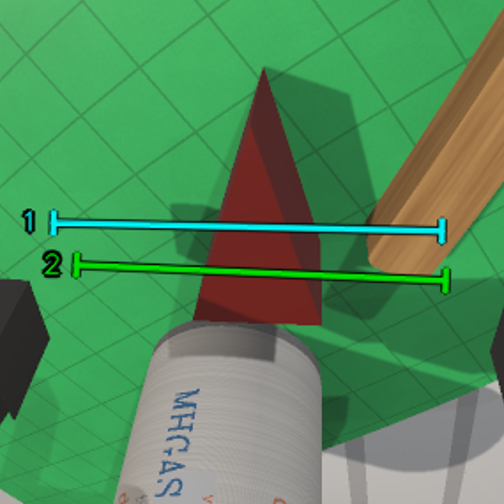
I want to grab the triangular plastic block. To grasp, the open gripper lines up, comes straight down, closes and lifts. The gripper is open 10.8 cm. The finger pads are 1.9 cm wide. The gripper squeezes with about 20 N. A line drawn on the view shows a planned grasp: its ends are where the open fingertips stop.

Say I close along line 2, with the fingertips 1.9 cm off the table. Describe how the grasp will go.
It's held firmly, and lifts cleanly.
